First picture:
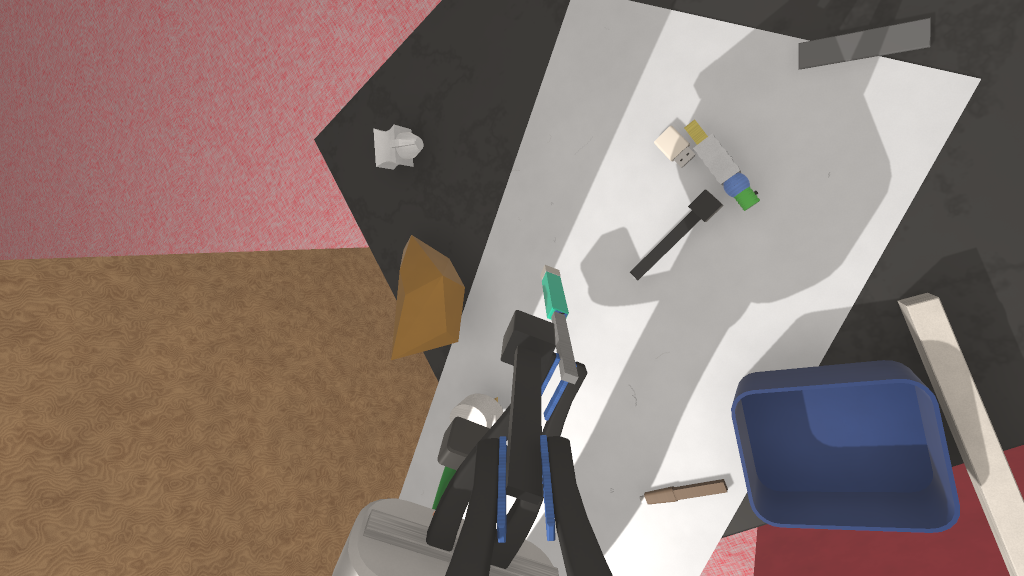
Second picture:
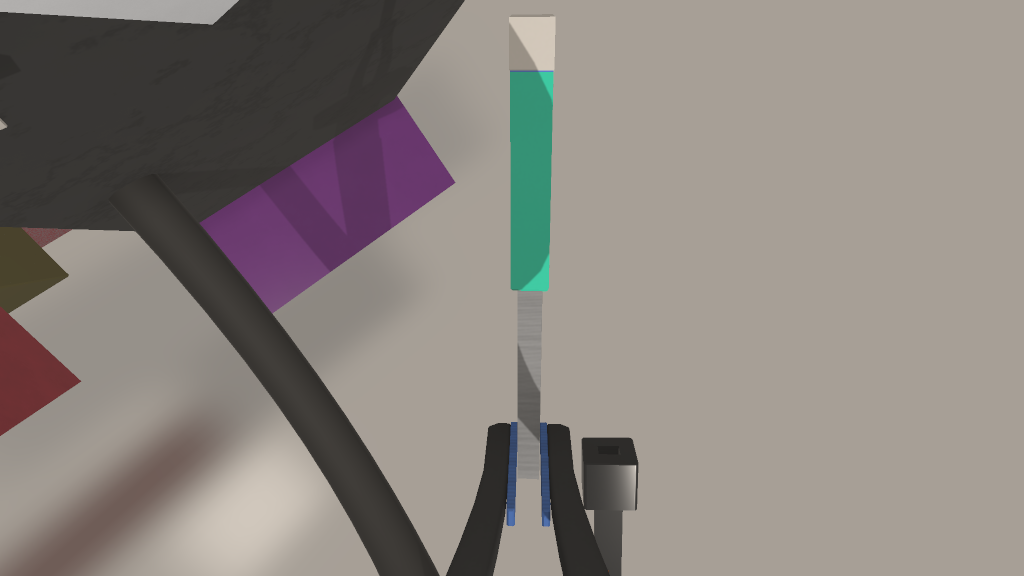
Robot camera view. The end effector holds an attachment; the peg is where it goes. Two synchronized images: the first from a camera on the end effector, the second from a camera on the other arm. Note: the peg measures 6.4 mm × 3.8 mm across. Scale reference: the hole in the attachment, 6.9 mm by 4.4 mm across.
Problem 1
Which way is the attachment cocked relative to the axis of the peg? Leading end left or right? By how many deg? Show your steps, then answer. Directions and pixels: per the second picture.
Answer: Leading end at (608, 450)
30 mm back along its center line: (607, 525)
If it were straight, that would be at (603, 523)
The difference has a component of 4.1 px right
At about 2.95 px/mm, that's 4.1 / 2.95 = 1.4 mm
Its back end leans asin(1.4 / 30) = 3° that way, so its leading end points left
Final answer: 3° left

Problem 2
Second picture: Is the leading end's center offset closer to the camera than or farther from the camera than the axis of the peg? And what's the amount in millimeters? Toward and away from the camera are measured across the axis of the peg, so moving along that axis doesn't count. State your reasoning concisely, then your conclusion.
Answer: The second picture: leading end at (608, 450), peg at (528, 474)
The first picture: leading end at (528, 330), peg at (569, 378)
Let g be the gap along the axis, d the offset away from the second picture's camera, and s the offset to the right in the second picture
s ≈ 24.6 mm
In the second picture it looks -7.9 mm out along the axis: 0.78 g - 0.63 d + 0.06 s = -7.9
In the first picture it looks -12.8 mm across the axis (right is positive): 0.5 d - 0.87 s = -12.8
Solving: g = 1.9 mm, d = 17.2 mm
Final answer: 17.2 mm farther

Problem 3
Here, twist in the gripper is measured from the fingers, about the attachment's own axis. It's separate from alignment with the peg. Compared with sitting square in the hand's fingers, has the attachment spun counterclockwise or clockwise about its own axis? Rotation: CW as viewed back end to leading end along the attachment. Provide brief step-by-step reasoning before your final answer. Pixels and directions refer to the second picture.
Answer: Across its leading end, its midline runs from (582, 449) to (635, 450)
Square in the fingers, that would run from (583, 443) to (634, 456)
So it's rolled about 24° clockwise
Final answer: clockwise

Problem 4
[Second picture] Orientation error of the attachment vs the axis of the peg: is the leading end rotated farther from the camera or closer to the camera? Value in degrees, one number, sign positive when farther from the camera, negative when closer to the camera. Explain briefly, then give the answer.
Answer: Leading end at (608, 450)
30 mm back along its center line: (607, 525)
If it were straight, that would be at (603, 523)
The difference has a component of 1.1 px closer to the camera
At about 2.2 px/mm, that's 1.1 / 2.2 = 0.5 mm
Its back end leans asin(0.5 / 30) = 1° that way, so its leading end points farther from the camera
Final answer: 1
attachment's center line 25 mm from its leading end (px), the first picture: (527, 363)
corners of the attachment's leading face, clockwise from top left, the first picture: (515, 308), (555, 323), (541, 352), (502, 338)
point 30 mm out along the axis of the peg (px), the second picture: (527, 552)
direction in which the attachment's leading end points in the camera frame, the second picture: [-0.04, -0.95, -0.30]
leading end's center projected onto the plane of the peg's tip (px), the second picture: (609, 445)
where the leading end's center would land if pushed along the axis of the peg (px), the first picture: (528, 329)

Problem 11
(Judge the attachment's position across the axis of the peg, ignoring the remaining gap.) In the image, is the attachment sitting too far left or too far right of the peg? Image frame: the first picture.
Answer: Left

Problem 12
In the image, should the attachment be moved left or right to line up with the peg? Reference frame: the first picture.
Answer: Right

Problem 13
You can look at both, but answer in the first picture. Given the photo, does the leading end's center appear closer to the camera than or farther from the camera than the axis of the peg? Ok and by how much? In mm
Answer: 26.3 mm closer
